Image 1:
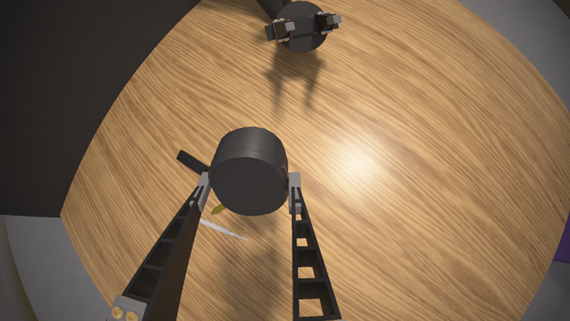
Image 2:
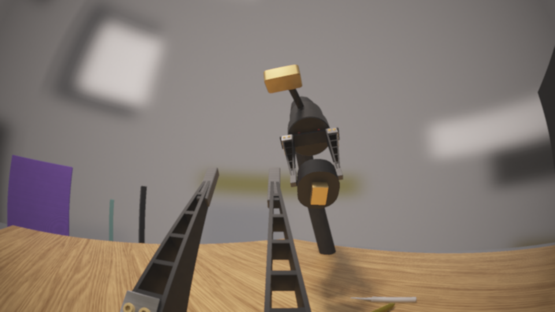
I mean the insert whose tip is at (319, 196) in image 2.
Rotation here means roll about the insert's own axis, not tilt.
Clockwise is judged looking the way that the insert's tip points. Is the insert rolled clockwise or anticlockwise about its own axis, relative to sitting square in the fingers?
anticlockwise
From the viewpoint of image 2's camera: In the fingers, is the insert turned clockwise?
yes
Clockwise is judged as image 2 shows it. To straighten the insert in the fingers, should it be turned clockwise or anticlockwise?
anticlockwise
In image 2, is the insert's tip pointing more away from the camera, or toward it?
toward
